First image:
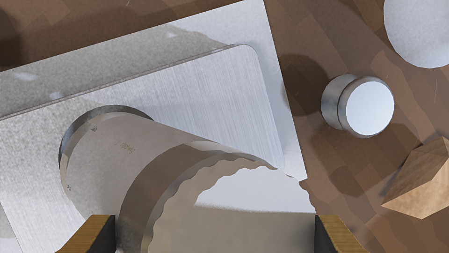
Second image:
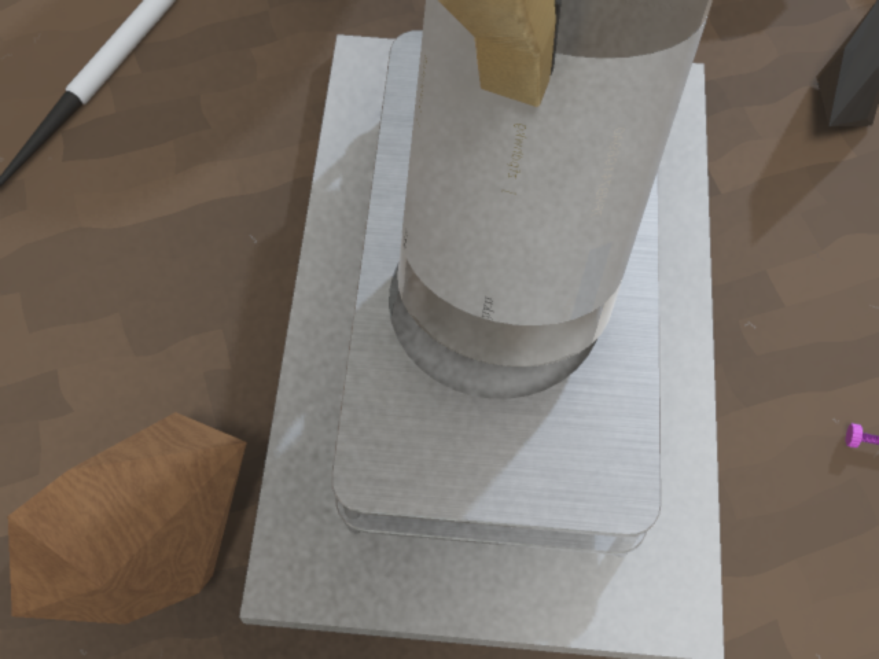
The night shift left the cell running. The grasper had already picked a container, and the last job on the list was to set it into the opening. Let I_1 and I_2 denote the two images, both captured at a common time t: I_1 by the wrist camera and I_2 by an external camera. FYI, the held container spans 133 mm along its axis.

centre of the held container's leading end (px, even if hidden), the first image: [115, 165]
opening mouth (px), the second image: [496, 299]
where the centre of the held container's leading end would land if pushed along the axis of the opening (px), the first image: [115, 161]

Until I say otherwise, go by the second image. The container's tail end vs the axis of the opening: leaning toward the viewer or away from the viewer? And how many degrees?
16° away
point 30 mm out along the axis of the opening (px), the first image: [116, 172]

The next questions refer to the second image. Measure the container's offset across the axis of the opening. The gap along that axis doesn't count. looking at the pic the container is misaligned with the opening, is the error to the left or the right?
to the right

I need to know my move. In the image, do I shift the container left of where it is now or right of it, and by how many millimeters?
Left of it, 1.9 mm
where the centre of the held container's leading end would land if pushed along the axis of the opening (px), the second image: [502, 302]
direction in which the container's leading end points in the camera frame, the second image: [-0.10, 0.67, 0.73]

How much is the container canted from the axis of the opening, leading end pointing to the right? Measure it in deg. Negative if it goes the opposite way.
-2

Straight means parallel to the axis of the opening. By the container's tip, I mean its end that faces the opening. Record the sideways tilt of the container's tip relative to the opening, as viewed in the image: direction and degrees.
Left, 2°
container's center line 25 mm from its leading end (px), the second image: [518, 223]
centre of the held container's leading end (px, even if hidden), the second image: [504, 289]
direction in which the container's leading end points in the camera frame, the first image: [-0.52, -0.14, 0.84]
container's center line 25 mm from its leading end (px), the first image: [130, 175]
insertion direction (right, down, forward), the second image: [-0.02, 0.45, 0.89]
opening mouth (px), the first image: [115, 158]
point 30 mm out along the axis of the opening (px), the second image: [504, 246]

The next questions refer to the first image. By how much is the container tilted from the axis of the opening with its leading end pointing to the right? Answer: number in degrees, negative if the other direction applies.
-16

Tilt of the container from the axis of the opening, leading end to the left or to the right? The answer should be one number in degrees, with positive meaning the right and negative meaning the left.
-16
